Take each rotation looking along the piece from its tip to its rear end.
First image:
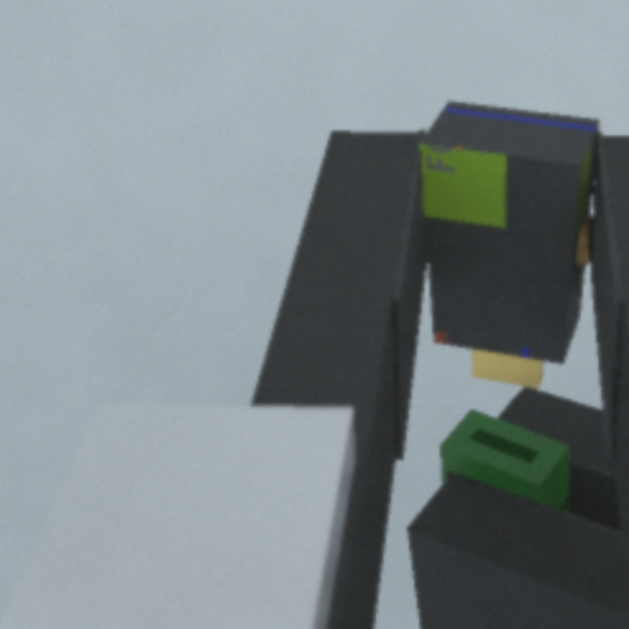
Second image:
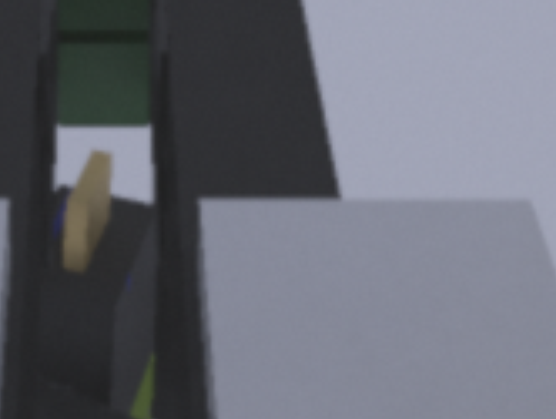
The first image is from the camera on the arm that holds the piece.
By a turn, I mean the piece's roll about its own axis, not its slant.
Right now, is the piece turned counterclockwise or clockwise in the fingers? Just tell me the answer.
Counterclockwise
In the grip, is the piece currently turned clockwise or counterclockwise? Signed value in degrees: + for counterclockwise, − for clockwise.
14
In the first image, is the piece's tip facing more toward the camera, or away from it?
Away
